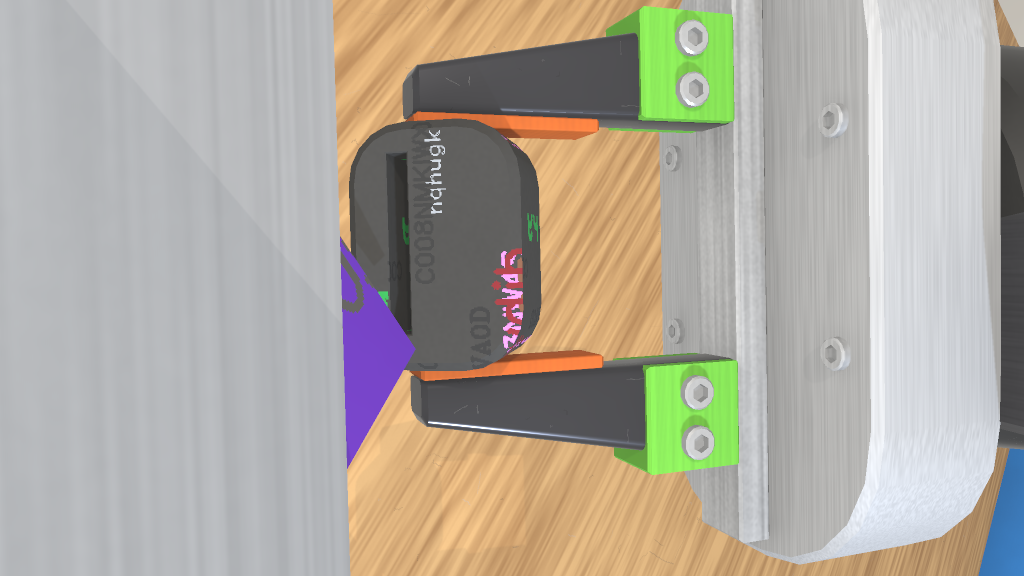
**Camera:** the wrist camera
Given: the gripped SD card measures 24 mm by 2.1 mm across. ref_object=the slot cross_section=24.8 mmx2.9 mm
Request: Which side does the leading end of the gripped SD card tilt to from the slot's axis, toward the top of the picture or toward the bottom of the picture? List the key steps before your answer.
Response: Leading end at [358, 274]
10 mm back along its center line: [326, 312]
If it were straight, that would be at [324, 276]
The difference has a component of 36.9 px toward the bottom of the picture
At about 8.92 px/mm, that's 36.9 / 8.92 = 4.1 mm
Its back end leans asin(4.1 / 10) = 24° that way, so its leading end points toward the top of the picture
Final answer: up
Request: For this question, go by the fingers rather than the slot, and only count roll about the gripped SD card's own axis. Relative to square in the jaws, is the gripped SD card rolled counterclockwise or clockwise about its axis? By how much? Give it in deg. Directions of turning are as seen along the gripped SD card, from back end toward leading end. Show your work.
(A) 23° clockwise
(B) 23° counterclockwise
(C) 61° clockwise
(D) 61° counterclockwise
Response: Across its leading end, its midline runs from [302, 191] to [409, 351]
Square in the fingers, that would run from [338, 181] to [375, 357]
So it's rolled about 23° counterclockwise
Final answer: B
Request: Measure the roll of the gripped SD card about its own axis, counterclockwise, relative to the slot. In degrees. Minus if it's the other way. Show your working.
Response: Across its leading end, its midline runs from [302, 191] to [409, 351]
Matched to the slot, that would run from [338, 181] to [375, 357]
So it's rolled about 24° counterclockwise
Final answer: 24
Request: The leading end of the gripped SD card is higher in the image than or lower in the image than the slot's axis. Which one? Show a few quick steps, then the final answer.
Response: Leading end at [358, 274], slot at [398, 244]
Gap along the axis ≈ 11.2 mm
Pushed straight in, it lands at [388, 272]
Its miss has a component of 28.2 px toward the bottom of the picture
Scale that way ≈ 7.32 px/mm
Offset = 28.2 / 7.32 = 3.9 mm
Final answer: lower
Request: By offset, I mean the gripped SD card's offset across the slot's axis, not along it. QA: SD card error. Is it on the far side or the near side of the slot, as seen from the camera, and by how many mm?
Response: Far side, 1.5 mm
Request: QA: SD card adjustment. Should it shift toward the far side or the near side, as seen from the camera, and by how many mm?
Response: Near side, 1.5 mm
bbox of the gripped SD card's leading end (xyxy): [295, 187, 416, 353]
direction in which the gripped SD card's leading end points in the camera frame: [0.19, -0.45, 0.87]
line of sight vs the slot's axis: 19°
